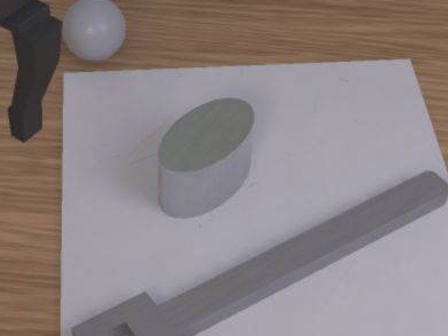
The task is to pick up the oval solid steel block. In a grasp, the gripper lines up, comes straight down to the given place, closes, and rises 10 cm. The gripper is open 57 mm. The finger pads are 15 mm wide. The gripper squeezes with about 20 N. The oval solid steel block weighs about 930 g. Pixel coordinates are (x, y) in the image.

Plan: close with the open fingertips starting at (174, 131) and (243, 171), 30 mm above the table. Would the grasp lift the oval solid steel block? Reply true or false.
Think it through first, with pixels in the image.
Way in: clear.
The fingers overlap it by 12 mm from their tips.
Width at the pads: 44 mm
Once gripped, the pads press on it head-on.
Weight: about 930 g
Center of mass: (206, 157), 2 mm horizontally from the middle of where it's gripped
The pads can hold that.
Answer: true
